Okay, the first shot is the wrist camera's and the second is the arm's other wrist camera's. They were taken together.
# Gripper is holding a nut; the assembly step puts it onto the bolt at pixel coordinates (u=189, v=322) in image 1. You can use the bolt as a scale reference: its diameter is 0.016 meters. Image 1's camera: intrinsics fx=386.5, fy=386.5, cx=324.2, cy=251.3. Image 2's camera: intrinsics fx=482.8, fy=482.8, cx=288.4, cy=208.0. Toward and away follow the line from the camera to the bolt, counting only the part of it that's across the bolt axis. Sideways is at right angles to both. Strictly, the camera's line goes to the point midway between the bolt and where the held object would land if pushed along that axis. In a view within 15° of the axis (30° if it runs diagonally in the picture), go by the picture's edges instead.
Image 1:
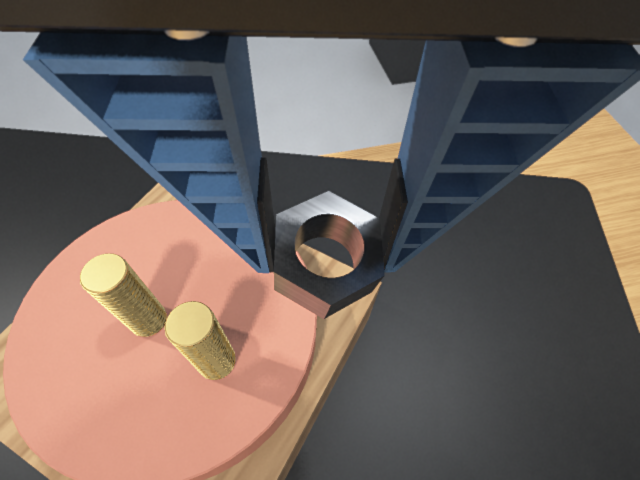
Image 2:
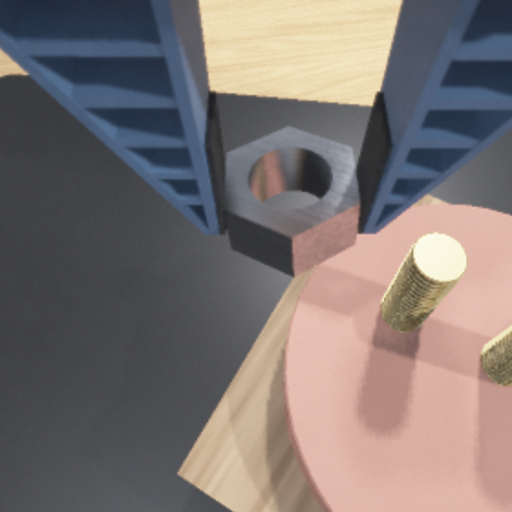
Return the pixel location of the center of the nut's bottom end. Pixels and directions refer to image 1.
x=323, y=265
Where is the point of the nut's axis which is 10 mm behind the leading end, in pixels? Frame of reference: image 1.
x=327, y=250
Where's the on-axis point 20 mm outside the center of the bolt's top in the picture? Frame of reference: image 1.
x=170, y=296
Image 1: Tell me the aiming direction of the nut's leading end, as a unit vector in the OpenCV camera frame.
[-0.11, 0.39, 0.91]
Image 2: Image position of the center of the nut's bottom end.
x=292, y=219
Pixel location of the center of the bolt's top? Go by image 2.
x=440, y=256
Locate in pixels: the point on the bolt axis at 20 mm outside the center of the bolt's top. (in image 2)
x=465, y=220
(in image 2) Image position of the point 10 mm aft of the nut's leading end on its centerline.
x=290, y=188
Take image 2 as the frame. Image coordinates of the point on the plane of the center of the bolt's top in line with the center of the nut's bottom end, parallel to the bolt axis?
x=287, y=273
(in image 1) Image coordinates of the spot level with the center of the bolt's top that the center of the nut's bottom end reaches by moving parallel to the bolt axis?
x=320, y=307
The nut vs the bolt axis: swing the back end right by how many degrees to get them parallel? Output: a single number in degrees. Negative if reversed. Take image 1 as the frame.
-1
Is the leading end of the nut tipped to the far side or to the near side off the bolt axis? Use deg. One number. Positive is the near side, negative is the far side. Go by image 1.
-9
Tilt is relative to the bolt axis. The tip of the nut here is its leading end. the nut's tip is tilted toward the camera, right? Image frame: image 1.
no
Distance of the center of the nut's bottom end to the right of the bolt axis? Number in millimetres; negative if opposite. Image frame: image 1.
41
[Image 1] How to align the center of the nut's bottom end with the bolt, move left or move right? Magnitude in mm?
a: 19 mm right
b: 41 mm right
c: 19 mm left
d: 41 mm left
d
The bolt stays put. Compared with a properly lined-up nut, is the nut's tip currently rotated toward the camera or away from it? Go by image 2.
The tip is rotated 5° toward the camera.
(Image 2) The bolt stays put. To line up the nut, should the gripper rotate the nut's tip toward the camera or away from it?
Rotate the tip 5° away from the camera.
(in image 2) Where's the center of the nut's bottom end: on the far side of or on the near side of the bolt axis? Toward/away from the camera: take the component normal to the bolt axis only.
Near side
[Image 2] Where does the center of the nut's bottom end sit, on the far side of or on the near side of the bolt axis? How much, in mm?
23 mm to the near side
